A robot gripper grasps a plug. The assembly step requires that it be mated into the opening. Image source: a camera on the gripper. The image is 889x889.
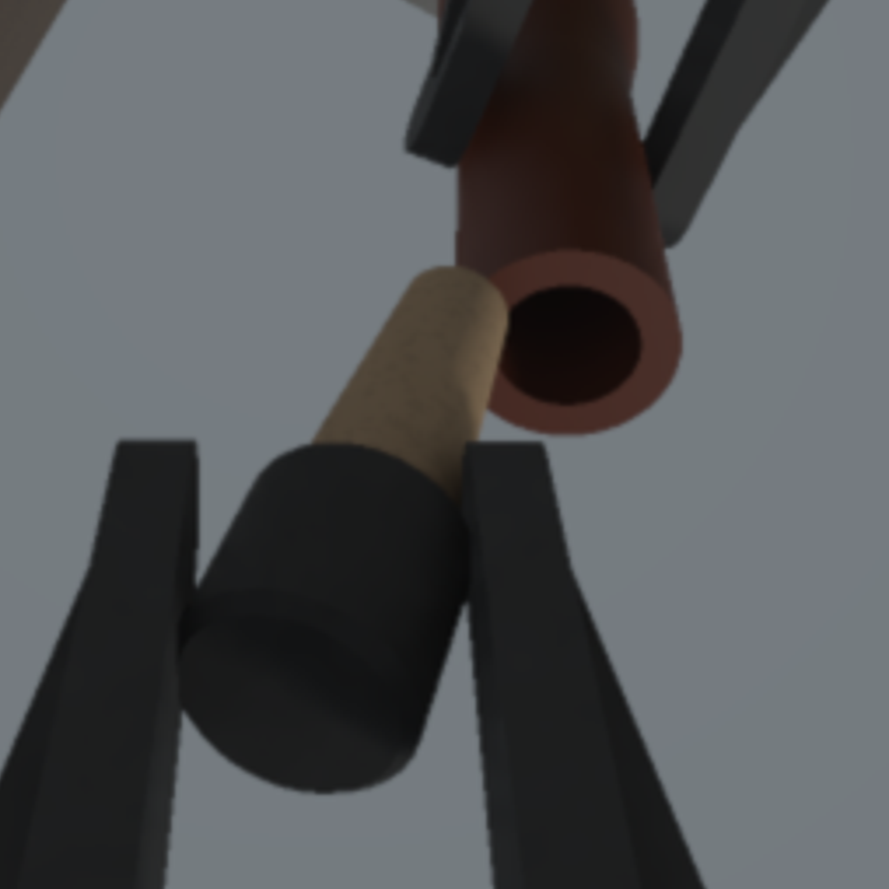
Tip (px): [455, 311]
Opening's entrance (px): [567, 346]
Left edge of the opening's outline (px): [494, 348]
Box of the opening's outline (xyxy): [494, 285, 641, 405]
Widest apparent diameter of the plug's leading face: 107 px
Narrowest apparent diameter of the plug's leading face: 87 px
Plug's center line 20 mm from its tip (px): [389, 464]
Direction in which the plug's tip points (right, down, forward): [0.29, -0.44, 0.85]
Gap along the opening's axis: 1.4 mm
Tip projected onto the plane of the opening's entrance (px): [455, 302]
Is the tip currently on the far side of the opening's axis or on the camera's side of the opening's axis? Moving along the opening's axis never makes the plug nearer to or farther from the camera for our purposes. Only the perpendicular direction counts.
Camera's side
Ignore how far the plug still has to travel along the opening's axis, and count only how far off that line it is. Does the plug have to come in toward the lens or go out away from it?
out
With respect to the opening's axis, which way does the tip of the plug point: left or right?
Right
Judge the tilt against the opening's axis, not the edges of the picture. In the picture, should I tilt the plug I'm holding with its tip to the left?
Yes
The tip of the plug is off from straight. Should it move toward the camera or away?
toward
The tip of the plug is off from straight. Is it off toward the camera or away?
away
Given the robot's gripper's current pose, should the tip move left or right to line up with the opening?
Right
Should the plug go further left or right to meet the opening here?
right
